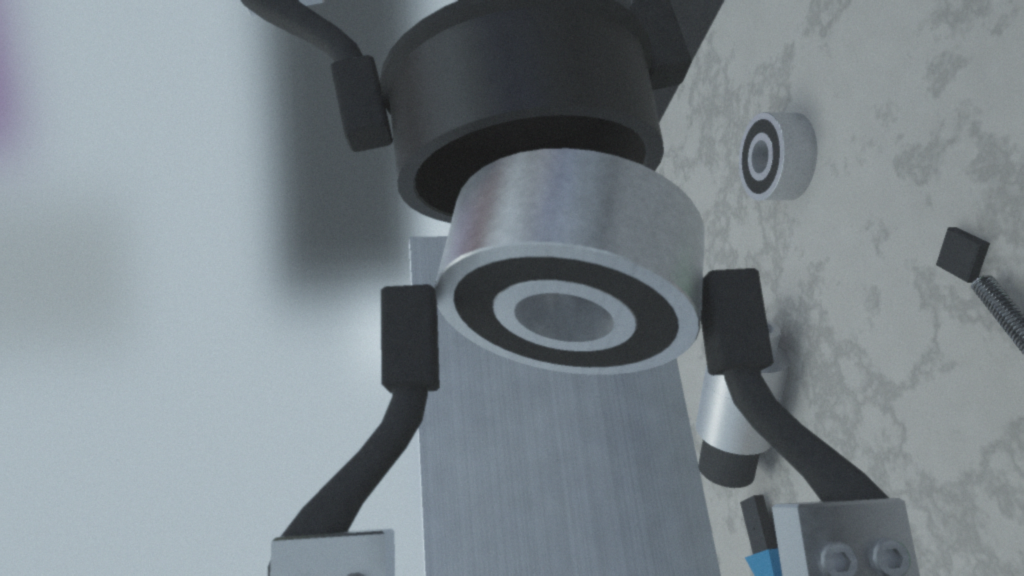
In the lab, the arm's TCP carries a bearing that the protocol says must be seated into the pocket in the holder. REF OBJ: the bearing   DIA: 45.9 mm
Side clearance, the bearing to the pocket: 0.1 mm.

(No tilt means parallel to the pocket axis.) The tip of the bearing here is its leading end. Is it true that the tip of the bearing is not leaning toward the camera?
Yes

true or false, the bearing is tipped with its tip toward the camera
false

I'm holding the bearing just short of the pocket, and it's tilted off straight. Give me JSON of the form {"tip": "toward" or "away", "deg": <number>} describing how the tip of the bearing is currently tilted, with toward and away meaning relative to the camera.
{"tip": "away", "deg": 16}

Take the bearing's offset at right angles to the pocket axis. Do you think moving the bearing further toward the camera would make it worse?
Yes

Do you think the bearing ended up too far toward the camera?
Yes

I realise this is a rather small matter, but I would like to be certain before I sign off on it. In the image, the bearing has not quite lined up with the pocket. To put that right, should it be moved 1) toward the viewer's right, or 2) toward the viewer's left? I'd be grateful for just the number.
2

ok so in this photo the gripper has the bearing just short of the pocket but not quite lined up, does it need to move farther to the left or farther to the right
farther to the left

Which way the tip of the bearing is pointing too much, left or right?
It points too much to the right.

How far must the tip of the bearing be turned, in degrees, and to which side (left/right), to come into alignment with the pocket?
15 degrees, left
